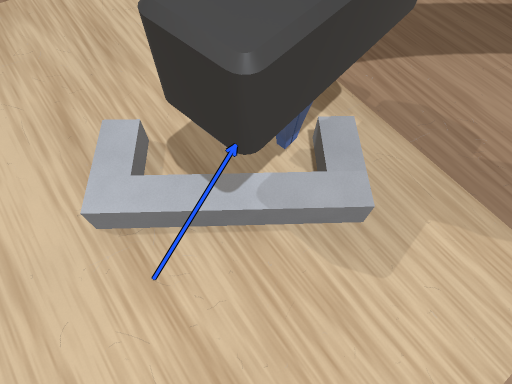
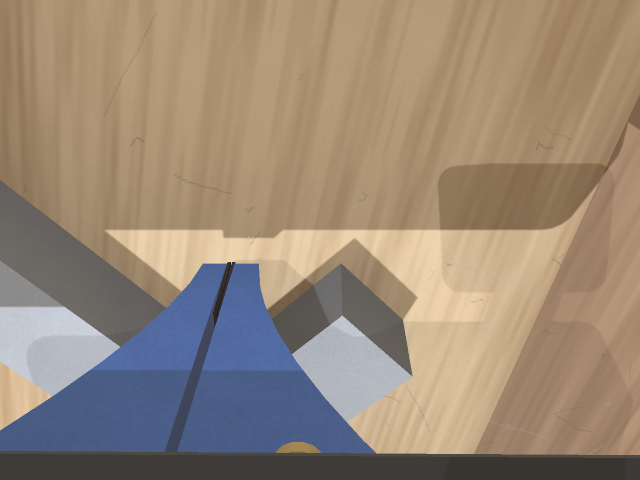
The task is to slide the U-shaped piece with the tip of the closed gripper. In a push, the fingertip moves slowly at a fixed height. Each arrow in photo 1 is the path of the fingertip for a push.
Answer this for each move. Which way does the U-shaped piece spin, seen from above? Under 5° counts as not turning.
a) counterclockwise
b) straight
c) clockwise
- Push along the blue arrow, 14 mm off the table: c
